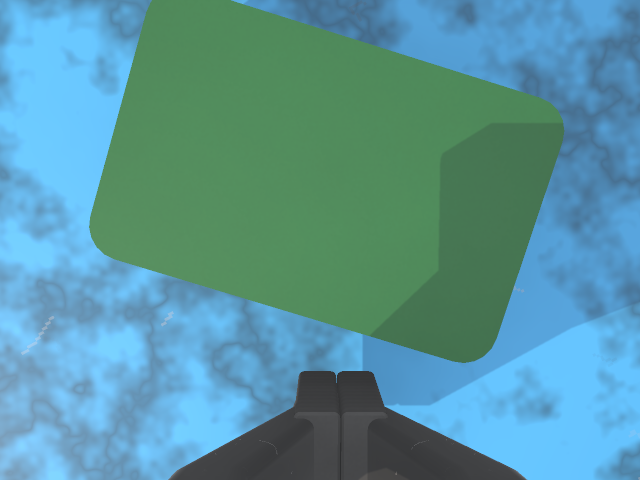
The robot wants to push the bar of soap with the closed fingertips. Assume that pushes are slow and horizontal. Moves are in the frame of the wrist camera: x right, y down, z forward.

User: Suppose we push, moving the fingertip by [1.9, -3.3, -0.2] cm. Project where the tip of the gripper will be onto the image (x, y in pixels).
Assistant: [415, 281]

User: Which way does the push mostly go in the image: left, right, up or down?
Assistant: up

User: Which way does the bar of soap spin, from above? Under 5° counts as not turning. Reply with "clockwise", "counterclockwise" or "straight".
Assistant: counterclockwise
